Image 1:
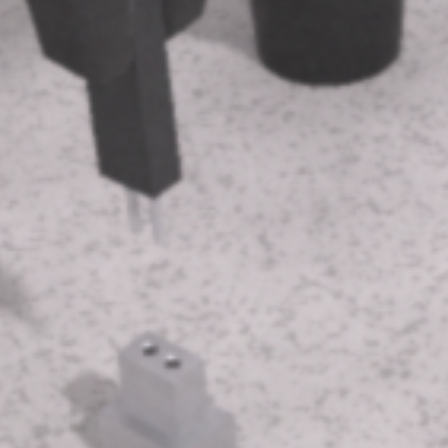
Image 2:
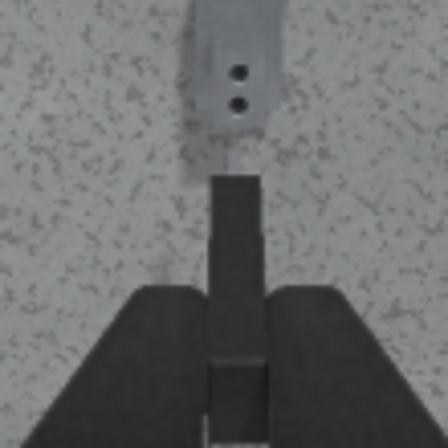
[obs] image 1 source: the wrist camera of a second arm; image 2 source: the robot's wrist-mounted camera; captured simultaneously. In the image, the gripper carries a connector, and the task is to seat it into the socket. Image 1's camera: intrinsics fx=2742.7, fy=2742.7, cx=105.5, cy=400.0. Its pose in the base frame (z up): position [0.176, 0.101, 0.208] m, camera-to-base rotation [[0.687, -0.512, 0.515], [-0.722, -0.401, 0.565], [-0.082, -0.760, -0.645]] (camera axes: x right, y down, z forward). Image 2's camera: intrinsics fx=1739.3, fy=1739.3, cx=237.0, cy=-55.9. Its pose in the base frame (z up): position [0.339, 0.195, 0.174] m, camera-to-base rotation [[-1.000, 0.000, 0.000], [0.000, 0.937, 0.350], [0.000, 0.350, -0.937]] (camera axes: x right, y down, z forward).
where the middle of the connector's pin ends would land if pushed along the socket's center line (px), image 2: (234, 96)
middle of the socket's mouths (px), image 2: (239, 90)
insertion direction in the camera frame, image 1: [0.08, 0.76, 0.64]
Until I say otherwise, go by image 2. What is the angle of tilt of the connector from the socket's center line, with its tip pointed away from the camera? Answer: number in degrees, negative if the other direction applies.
-2
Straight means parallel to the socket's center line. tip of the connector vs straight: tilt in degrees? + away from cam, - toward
-2°
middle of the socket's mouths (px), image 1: (160, 356)
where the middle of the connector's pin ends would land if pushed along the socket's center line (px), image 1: (159, 351)
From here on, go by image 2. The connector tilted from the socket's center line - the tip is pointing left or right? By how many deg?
1° left
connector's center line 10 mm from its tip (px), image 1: (138, 158)
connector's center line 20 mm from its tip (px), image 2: (236, 296)
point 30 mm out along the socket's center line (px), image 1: (140, 132)
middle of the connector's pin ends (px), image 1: (148, 236)
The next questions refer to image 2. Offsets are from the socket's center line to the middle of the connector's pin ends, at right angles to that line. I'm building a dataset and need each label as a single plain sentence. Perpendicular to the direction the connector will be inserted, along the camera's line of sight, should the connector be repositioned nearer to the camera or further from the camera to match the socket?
It should be repositioned nearer to the camera.
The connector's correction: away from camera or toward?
Toward the camera.
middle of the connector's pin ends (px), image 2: (234, 171)
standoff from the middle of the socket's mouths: 16 mm
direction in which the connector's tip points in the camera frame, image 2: [-0.01, -0.39, 0.92]
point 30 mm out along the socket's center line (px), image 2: (239, 243)
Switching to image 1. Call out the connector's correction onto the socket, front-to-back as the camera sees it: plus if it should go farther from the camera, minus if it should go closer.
-1 mm
